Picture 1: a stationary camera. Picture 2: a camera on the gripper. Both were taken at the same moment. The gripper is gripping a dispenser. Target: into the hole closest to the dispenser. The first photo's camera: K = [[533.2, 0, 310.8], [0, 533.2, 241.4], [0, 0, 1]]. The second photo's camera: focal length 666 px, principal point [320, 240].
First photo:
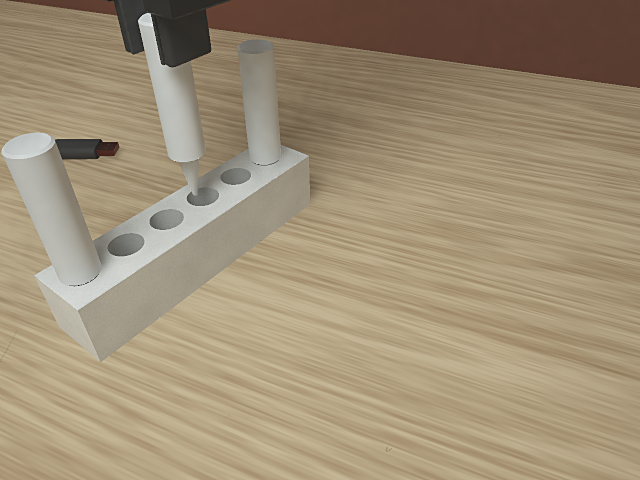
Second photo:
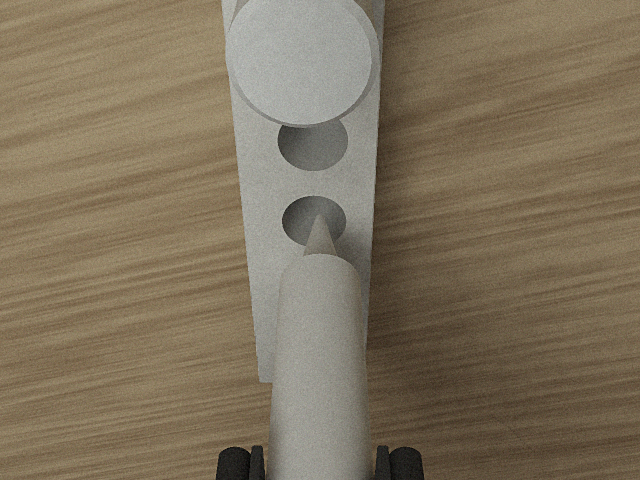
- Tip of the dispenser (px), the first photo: [195, 194]
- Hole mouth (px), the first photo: [202, 196]
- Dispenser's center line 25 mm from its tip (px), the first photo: [186, 151]
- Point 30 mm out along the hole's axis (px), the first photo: [193, 145]
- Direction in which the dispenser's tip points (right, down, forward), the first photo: [0.02, 0.76, 0.64]
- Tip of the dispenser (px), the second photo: [320, 218]
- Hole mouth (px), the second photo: [314, 222]
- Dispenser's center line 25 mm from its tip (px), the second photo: [320, 285]
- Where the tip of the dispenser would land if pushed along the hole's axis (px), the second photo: [320, 211]
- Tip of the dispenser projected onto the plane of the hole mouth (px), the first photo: [196, 198]
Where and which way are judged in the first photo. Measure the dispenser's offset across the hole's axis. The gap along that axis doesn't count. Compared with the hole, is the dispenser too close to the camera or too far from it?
Too close
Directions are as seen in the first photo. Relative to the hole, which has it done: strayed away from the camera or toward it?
toward
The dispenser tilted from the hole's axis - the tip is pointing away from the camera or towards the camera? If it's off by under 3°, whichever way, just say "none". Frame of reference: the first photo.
none
